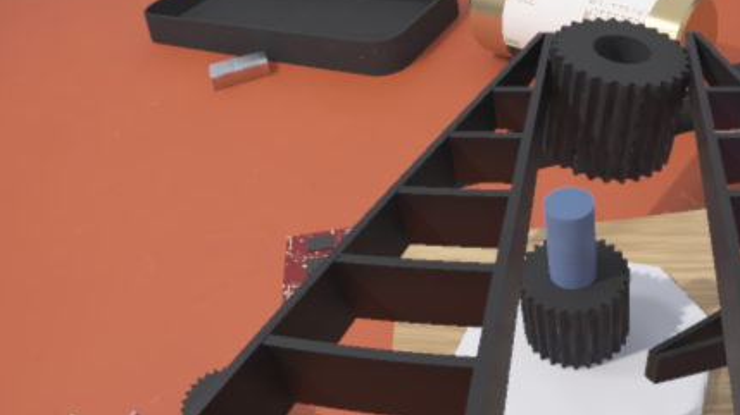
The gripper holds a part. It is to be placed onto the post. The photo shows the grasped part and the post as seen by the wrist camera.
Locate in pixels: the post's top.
(569, 203)
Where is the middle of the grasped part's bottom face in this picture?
(605, 141)
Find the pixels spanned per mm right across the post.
4.2
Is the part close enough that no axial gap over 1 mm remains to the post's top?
No
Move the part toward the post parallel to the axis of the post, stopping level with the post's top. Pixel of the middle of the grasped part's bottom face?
(606, 201)
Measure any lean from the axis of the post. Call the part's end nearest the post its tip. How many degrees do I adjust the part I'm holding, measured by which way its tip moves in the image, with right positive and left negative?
9°
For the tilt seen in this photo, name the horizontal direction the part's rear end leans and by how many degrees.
Right, 9°
